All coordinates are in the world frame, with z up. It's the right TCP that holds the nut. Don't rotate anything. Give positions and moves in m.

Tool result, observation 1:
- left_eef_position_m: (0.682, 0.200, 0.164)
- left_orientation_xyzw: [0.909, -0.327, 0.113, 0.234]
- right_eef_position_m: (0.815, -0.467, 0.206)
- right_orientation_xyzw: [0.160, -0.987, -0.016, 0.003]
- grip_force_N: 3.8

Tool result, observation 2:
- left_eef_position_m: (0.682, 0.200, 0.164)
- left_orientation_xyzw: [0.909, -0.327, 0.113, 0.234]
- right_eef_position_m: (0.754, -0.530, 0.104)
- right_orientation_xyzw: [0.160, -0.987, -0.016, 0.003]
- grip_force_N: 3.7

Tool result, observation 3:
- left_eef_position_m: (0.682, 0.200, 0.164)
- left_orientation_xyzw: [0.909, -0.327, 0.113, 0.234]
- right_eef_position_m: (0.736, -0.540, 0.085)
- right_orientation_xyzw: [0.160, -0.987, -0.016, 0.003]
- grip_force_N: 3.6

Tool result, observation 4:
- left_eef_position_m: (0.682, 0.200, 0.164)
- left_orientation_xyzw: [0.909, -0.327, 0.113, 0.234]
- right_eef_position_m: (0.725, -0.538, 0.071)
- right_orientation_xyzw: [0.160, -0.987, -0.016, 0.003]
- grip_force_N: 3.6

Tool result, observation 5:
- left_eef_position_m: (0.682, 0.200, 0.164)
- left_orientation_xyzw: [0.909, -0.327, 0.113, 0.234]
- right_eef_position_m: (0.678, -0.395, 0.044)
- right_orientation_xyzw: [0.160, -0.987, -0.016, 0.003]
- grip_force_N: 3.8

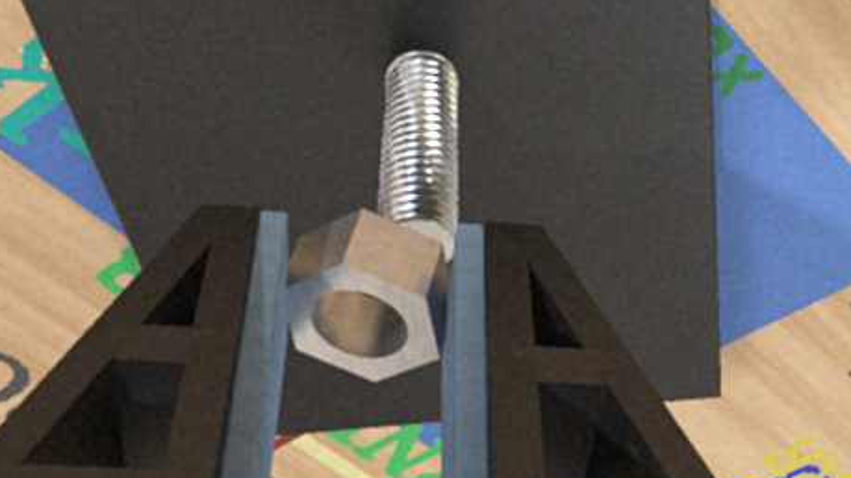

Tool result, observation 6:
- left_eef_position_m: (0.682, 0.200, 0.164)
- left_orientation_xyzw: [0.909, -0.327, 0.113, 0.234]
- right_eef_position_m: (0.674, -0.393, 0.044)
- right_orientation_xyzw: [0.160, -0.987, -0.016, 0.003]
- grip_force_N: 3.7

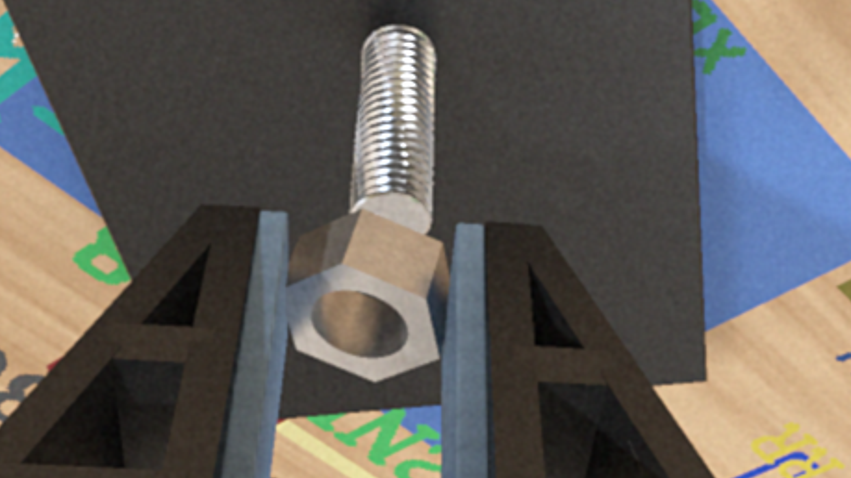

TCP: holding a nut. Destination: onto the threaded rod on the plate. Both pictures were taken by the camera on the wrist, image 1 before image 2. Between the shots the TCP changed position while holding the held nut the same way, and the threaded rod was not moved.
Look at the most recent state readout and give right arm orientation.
[0.160, -0.987, -0.016, 0.003]
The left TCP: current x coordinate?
0.682 m
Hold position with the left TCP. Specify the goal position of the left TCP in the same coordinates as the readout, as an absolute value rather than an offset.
(0.682, 0.200, 0.164)
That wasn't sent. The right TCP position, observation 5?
(0.678, -0.395, 0.044)
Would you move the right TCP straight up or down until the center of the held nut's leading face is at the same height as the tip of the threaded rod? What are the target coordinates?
(0.674, -0.393, 0.033)
